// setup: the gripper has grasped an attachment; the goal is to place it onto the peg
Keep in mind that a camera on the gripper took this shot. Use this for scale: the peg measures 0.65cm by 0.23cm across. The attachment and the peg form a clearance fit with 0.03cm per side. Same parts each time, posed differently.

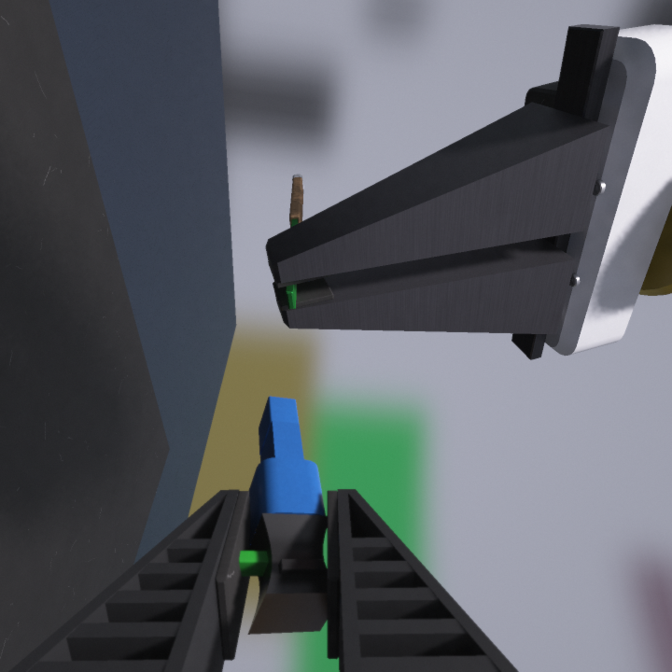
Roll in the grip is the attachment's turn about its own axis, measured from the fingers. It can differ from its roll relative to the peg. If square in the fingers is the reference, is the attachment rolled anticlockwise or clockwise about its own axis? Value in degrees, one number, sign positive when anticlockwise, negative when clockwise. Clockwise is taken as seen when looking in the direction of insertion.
-17
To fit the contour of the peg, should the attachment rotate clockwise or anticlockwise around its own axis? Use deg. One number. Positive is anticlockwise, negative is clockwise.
22
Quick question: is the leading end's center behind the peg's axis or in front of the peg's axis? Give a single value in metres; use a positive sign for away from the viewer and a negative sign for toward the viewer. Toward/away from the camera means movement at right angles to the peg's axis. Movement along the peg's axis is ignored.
0.003
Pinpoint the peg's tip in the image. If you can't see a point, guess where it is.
(290, 301)
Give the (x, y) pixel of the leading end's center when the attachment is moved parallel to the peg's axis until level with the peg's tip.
(285, 308)

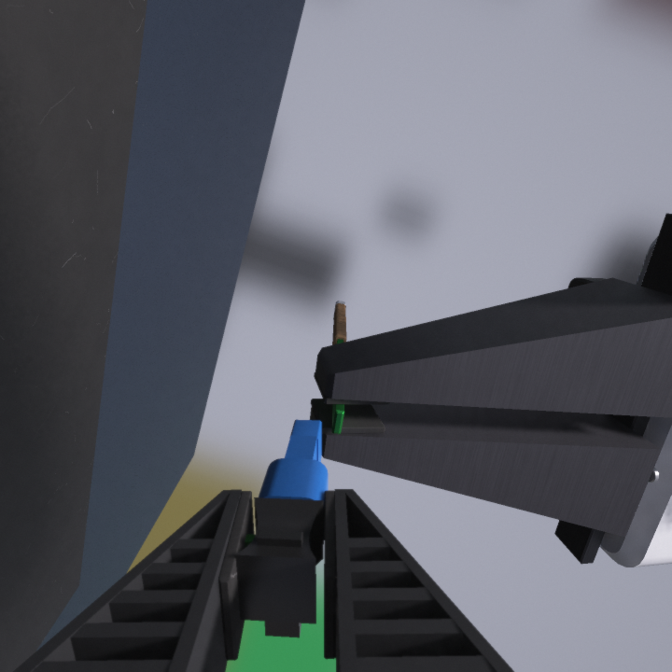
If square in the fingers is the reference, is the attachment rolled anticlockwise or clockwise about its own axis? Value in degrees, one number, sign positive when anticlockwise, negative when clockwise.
0
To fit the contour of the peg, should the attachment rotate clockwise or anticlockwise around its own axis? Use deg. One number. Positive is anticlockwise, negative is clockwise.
-8
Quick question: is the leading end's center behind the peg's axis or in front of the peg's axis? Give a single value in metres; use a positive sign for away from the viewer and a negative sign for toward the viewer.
0.003
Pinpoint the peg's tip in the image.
(338, 423)
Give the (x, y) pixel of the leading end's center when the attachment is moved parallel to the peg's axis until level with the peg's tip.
(308, 433)

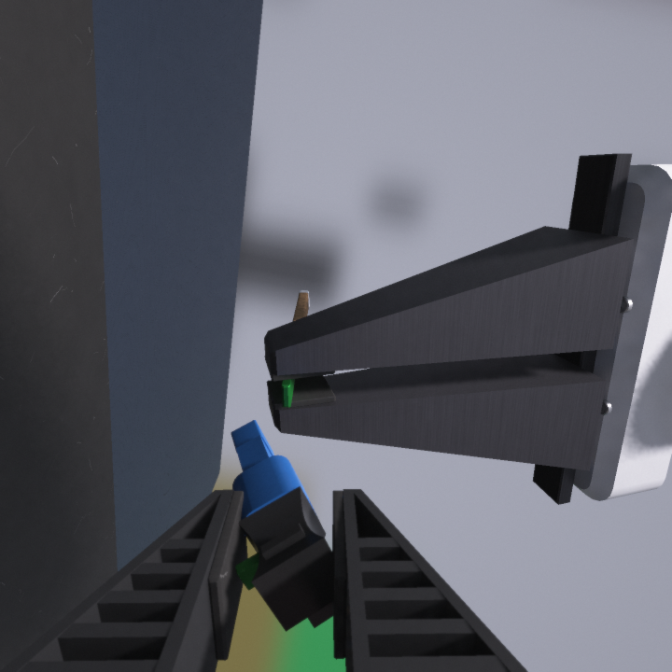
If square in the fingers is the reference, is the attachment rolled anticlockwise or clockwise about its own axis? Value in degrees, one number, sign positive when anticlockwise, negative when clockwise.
22
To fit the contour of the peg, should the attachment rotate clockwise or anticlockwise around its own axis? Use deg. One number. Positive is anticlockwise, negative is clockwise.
-22
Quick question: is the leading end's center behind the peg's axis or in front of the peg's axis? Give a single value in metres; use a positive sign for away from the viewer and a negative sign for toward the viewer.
0.007
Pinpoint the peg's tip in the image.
(286, 397)
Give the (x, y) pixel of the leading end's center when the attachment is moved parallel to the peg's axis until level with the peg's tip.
(259, 416)

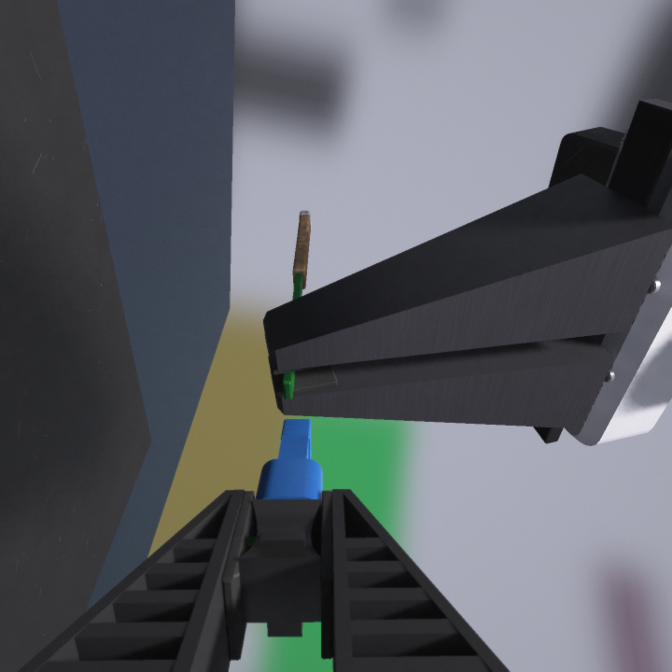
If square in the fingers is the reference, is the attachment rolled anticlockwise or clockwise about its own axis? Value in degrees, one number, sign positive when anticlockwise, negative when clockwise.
0
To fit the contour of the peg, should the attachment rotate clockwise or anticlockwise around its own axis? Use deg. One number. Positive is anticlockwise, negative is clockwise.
0
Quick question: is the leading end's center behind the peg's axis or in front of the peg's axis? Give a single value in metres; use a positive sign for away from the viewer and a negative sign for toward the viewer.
0.002
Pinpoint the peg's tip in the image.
(287, 391)
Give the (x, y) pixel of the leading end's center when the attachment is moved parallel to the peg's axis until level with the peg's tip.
(300, 398)
